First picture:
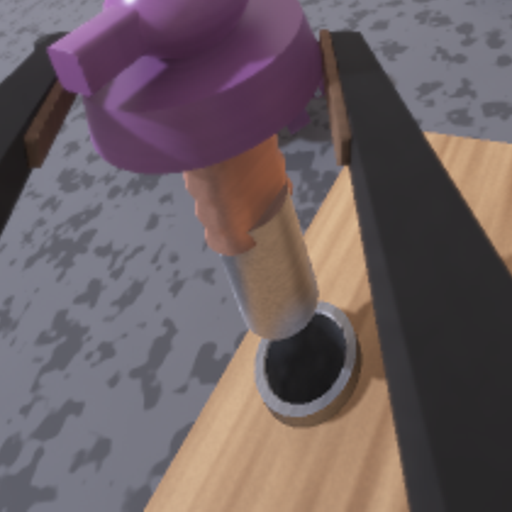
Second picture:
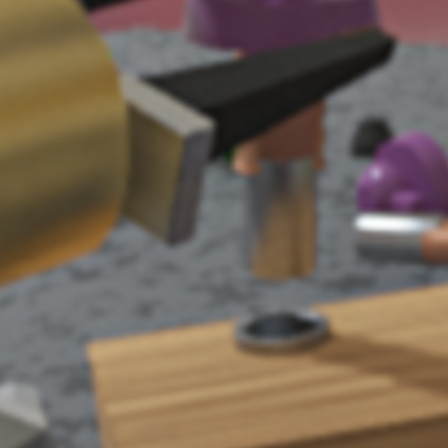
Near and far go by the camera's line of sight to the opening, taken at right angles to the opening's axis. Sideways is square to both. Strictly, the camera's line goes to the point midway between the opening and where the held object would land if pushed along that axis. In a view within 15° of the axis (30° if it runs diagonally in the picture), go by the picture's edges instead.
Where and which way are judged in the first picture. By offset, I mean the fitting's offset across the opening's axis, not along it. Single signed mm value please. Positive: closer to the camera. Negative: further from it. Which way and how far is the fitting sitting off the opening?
-2
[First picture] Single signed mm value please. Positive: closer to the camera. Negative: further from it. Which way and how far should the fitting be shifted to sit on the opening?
2
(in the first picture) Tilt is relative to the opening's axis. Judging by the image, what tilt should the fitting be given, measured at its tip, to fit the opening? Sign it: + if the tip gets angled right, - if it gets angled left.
7°
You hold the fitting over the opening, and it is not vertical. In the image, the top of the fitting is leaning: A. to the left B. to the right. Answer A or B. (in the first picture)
B
